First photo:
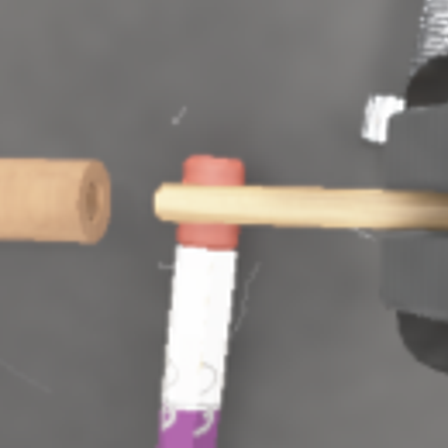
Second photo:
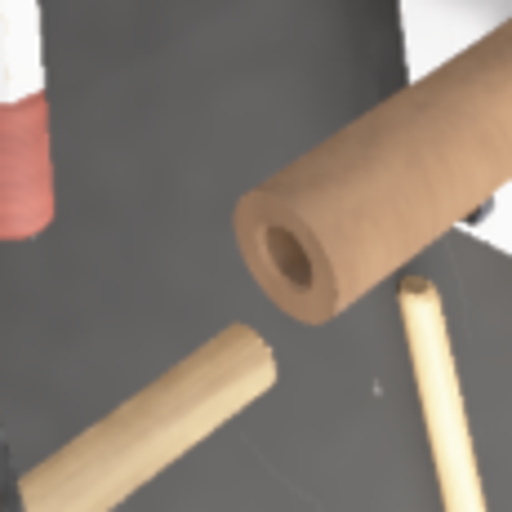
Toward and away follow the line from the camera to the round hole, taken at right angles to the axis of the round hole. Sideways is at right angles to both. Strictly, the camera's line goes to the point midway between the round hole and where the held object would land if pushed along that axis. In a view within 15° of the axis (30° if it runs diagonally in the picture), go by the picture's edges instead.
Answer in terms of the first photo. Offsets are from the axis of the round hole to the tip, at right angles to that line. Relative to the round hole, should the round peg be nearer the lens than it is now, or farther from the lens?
Farther
